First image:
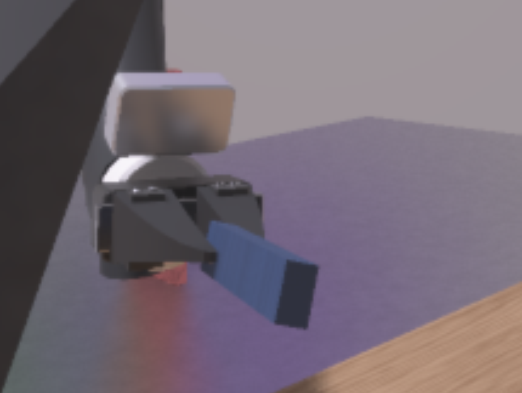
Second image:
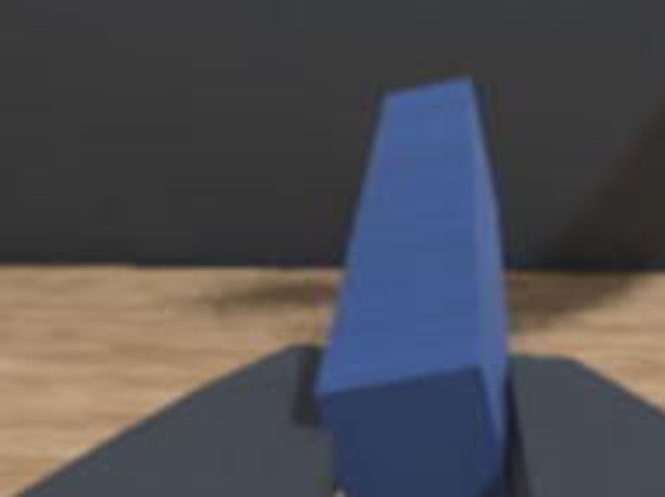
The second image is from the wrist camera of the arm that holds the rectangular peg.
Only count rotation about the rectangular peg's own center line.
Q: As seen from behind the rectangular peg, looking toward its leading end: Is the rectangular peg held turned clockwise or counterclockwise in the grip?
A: counterclockwise
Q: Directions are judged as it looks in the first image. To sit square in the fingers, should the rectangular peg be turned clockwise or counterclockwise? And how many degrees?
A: counterclockwise, 14°
